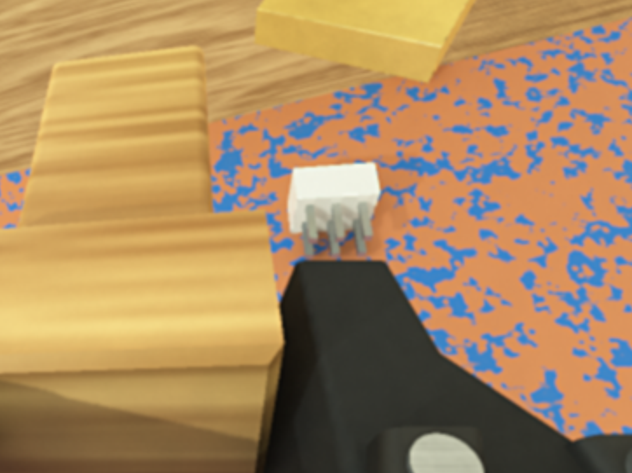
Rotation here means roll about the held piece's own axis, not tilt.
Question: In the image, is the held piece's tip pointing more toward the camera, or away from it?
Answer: away
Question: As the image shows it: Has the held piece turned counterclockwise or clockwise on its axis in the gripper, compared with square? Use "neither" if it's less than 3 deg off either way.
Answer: counterclockwise
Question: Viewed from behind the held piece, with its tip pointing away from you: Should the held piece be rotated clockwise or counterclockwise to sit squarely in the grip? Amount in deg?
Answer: clockwise, 9 deg
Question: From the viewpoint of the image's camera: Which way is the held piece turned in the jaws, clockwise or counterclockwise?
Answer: counterclockwise
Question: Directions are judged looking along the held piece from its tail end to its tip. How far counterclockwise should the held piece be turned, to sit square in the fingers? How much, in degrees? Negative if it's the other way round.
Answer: -9
